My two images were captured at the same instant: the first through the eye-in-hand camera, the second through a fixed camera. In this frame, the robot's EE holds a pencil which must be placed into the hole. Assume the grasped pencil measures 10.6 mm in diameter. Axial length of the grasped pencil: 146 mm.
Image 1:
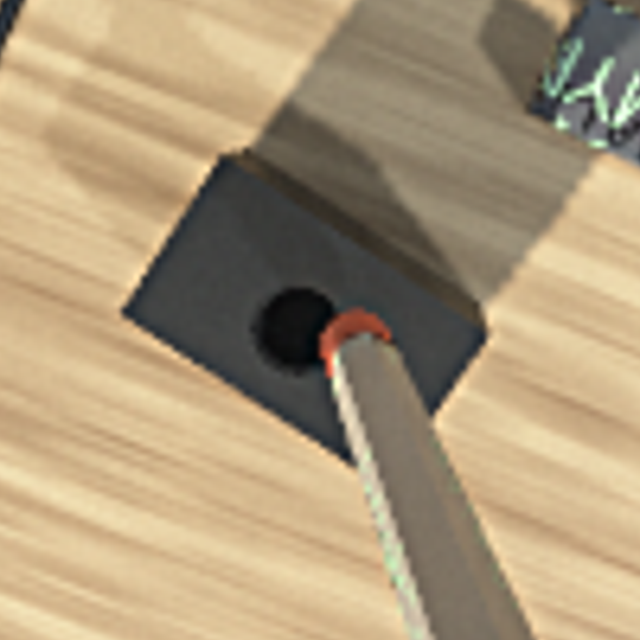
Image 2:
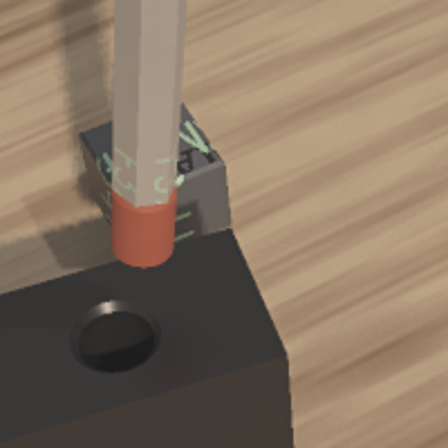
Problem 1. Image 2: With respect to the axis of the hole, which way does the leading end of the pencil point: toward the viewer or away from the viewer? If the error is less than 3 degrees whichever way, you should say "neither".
neither
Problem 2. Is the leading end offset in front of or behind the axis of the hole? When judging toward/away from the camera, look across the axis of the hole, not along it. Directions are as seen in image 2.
behind
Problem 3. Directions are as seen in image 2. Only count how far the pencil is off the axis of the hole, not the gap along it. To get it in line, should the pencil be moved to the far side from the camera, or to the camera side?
To the camera side, 6.2 mm.
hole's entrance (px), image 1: [299, 328]
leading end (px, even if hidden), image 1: [355, 342]
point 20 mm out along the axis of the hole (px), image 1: [289, 346]
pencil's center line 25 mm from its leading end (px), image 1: [371, 385]
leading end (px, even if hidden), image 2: [142, 248]
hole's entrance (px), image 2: [115, 336]
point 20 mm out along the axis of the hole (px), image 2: [97, 260]
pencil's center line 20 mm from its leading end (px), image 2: [145, 159]
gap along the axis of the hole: 14.1 mm
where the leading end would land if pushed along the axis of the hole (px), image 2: [152, 301]
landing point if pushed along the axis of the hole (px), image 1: [358, 329]
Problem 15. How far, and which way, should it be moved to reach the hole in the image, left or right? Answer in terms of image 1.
9.8 mm left
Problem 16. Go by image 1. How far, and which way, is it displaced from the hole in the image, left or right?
9.8 mm right
